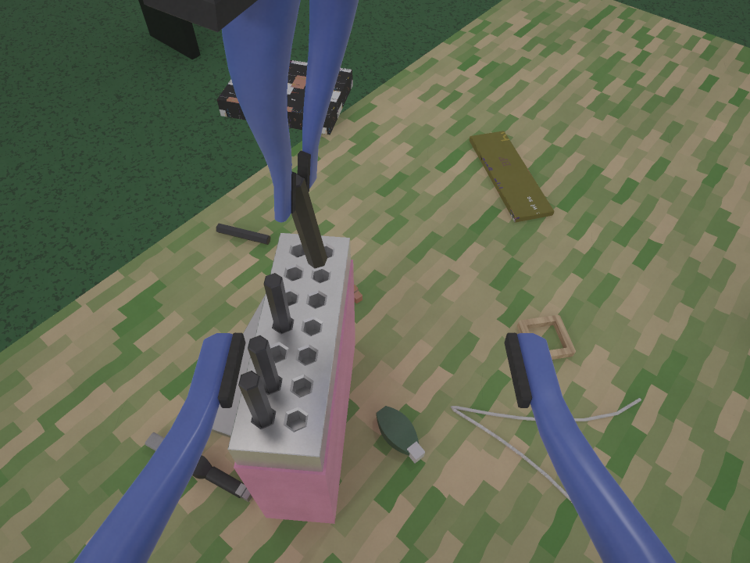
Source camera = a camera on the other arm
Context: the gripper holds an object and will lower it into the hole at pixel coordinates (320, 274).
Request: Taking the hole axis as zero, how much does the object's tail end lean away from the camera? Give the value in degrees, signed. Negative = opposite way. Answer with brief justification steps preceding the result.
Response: Tip at [318, 261]
30 mm back along its center line: [302, 213]
If it were straight, that would be at [312, 213]
The difference has a component of 1.9 px farther from the camera
At about 1.88 px/mm, that's 1.9 / 1.88 = 1.0 mm
Its tail end leans asin(1.0 / 30) = 2° that way, so its tip points closer to the camera
Answer: +2
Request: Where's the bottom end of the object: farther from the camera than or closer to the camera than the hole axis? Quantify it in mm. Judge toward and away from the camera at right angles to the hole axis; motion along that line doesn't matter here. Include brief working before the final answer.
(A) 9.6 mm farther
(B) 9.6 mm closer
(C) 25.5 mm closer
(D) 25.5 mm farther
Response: Tip at [318, 261], hole at [320, 274]
Gap along the axis ≈ 42.9 mm
Pushed straight in, it lands at [324, 315]
Its miss has a component of 40.8 px closer to the camera
Scale that way ≈ 1.6 px/mm
Offset = 40.8 / 1.6 = 25.5 mm
Answer: C
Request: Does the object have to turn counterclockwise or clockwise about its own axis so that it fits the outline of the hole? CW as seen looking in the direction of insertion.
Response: Counterclockwise
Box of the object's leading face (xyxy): [310, 255, 326, 268]
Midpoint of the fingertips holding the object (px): [296, 200]
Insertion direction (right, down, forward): [-0.02, 0.59, 0.81]
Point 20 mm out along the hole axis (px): [318, 250]
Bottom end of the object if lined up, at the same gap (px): [314, 218]
